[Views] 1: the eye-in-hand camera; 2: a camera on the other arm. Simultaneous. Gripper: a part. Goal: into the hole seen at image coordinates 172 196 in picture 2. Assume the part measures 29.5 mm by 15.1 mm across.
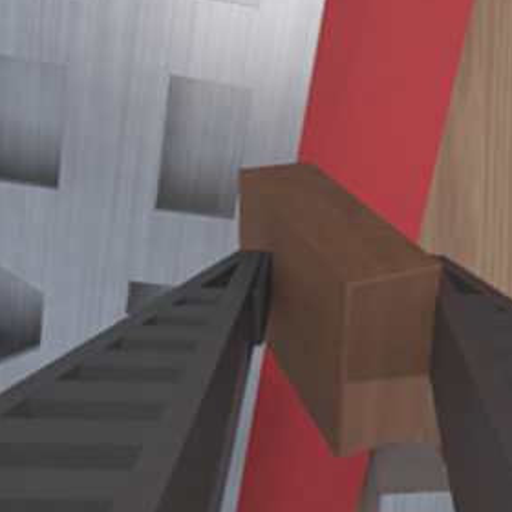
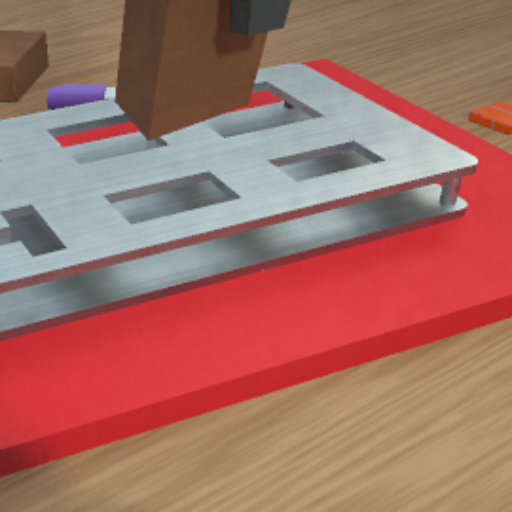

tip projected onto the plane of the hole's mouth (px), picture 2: [180, 227]
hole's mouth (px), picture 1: [203, 149]
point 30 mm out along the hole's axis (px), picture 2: [172, 88]

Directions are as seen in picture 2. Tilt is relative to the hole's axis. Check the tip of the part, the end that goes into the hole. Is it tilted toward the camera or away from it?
Away from it

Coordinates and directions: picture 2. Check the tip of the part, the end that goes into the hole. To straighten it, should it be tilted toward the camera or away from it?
Toward the camera
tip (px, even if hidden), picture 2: [182, 104]
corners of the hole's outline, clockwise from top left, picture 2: [102, 195], [209, 171], [242, 197], [131, 224]
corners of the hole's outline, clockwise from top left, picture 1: [170, 74], [254, 88], [234, 220], [154, 209]
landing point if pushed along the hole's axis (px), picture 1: [272, 183]

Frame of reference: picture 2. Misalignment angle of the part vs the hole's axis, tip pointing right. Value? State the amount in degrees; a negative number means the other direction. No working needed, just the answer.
-8.3

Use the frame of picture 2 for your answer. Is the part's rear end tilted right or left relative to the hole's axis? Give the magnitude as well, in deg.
right, 8.3°
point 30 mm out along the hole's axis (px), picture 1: [190, 188]
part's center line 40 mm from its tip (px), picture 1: [365, 337]
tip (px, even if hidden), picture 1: [273, 231]

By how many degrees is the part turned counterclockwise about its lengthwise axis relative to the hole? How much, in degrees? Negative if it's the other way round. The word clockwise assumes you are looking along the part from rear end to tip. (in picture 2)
8.8

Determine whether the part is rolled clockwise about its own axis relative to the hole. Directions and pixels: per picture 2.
no
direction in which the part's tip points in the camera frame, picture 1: [-0.45, -0.32, 0.84]

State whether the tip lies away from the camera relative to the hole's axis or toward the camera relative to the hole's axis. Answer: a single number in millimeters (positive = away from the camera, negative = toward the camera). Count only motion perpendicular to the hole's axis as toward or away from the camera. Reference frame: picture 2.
-18.7

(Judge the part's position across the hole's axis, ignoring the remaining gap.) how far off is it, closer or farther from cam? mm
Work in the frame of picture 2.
closer, 18.7 mm
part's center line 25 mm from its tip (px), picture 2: [200, 7]
